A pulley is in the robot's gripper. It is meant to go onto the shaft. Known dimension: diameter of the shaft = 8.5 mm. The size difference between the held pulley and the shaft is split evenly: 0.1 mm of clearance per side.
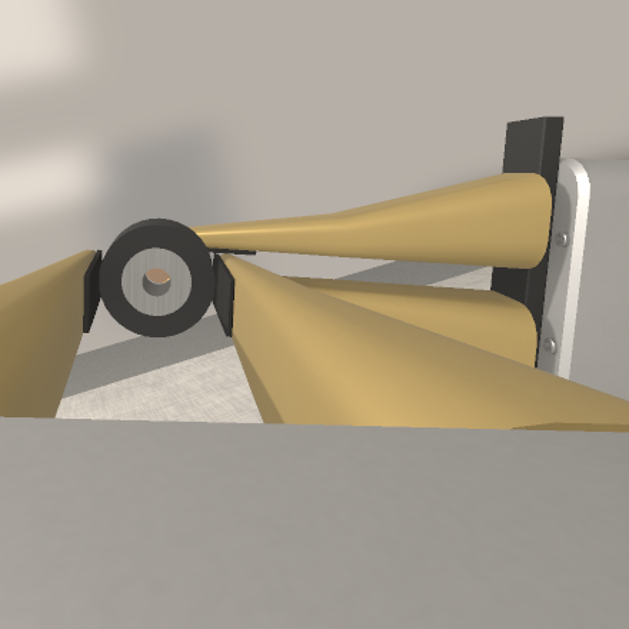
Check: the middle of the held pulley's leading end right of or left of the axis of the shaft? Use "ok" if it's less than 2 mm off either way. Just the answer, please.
ok
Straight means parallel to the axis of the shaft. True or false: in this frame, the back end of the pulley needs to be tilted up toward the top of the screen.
True
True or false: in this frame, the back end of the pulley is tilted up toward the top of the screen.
False
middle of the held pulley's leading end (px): (158, 271)
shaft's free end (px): (158, 270)
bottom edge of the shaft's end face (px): (158, 283)
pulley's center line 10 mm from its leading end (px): (156, 280)
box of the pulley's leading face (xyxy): [105, 218, 212, 322]
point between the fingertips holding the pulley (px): (157, 275)
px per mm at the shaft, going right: 3.1
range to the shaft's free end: 16.7 cm
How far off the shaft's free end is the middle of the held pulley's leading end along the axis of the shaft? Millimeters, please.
Hard to tell when looking along the axis: about 0 to 9 mm. A look from the side would help.
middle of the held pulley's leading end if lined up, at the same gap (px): (158, 271)
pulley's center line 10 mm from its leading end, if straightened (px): (157, 277)
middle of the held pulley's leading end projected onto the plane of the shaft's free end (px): (158, 270)
